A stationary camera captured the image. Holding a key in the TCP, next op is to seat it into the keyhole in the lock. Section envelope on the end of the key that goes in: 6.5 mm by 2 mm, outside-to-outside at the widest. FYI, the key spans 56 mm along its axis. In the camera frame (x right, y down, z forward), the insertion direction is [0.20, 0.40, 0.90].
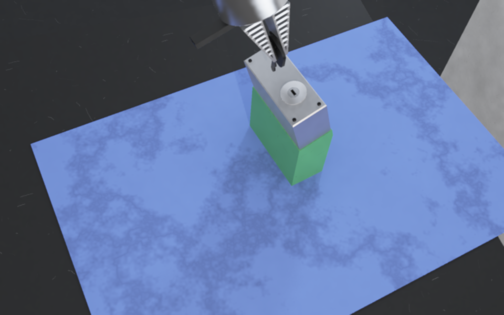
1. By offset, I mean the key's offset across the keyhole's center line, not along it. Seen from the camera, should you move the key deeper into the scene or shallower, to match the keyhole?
Shallower

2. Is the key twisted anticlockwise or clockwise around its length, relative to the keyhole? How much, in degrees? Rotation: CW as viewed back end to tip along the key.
Unclear from this view: somewhere between 8.0° clockwise and 35.0° anticlockwise. I'd look again from closer, or from another side.

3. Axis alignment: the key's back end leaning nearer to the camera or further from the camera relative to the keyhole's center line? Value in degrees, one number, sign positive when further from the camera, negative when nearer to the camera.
-10.5

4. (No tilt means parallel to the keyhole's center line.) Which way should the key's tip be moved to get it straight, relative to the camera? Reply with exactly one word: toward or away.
toward

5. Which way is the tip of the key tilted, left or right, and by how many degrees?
Left, 11.6 degrees

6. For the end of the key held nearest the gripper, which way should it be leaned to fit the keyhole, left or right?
left

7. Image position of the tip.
(273, 70)

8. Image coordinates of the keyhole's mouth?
(293, 92)

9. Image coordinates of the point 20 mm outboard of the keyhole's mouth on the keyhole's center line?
(290, 82)

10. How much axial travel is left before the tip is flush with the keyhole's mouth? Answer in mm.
12.4 mm

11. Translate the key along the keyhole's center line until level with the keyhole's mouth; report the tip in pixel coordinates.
(275, 76)

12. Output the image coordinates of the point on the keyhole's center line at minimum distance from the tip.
(291, 86)
